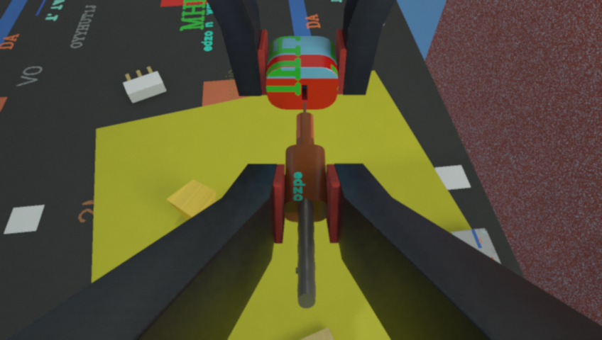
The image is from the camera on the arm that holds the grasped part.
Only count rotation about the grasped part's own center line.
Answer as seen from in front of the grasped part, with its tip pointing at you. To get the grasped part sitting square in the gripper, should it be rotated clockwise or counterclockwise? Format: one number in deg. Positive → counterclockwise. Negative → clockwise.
0

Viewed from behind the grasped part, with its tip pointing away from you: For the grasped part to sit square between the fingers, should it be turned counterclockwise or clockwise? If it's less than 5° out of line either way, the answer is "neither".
neither
